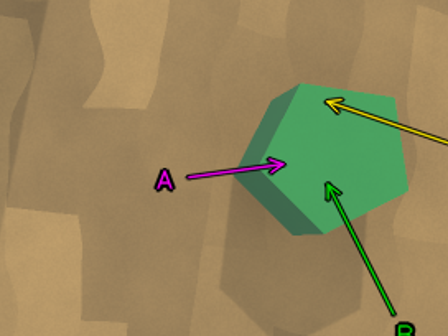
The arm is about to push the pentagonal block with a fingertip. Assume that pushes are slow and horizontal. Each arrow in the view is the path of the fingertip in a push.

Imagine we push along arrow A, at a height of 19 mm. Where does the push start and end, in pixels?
From [188, 177] to [283, 164]

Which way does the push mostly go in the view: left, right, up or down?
right

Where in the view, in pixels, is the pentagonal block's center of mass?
[319, 159]

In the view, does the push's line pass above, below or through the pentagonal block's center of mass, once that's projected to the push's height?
Through it

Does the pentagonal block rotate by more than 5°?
No
